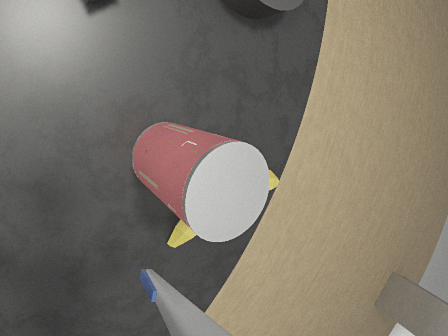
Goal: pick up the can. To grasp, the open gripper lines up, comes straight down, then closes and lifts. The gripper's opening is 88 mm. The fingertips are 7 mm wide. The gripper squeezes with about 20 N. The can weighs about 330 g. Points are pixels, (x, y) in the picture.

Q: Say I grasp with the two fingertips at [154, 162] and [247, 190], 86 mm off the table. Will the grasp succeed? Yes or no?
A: Yes
